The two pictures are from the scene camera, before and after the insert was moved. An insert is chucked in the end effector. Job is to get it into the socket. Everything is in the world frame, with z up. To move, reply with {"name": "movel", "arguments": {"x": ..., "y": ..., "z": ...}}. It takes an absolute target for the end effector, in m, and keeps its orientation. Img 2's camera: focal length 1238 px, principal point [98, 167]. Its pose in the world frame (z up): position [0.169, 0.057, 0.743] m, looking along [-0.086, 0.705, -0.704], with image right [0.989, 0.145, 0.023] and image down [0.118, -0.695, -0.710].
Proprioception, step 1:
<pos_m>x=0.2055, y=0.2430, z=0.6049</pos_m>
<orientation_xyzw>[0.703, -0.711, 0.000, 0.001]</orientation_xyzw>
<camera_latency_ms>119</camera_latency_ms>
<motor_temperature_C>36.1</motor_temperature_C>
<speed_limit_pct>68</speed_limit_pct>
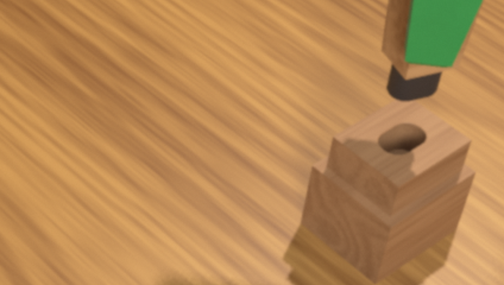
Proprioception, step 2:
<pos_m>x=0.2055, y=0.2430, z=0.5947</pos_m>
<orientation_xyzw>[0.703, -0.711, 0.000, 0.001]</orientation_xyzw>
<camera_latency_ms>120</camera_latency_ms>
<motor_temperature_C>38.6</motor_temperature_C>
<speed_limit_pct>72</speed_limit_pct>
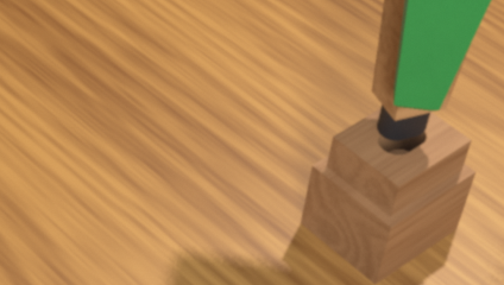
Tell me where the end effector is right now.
x=0.2055, y=0.2430, z=0.5947
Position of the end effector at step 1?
x=0.2055, y=0.2430, z=0.6049
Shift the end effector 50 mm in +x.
{"name": "movel", "arguments": {"x": 0.2555, "y": 0.2430, "z": 0.5947}}
